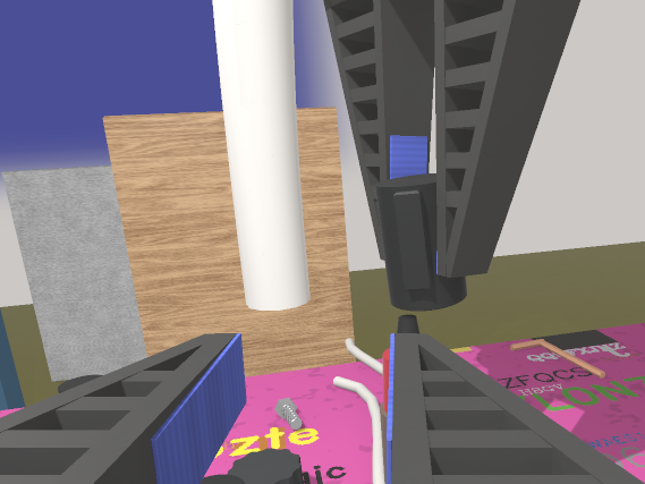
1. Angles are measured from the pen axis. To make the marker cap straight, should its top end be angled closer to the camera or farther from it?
It should be angled farther from the camera.

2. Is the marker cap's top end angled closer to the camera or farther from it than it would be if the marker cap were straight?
It's angled closer to the camera.

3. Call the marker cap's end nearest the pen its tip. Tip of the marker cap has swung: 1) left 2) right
2

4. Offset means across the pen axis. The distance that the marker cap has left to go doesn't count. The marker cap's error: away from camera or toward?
Away from the camera.

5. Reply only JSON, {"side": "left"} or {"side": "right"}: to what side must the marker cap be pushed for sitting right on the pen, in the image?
{"side": "left"}

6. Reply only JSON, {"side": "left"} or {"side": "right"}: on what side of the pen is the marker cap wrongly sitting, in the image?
{"side": "right"}

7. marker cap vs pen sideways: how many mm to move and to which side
5.8 mm, left
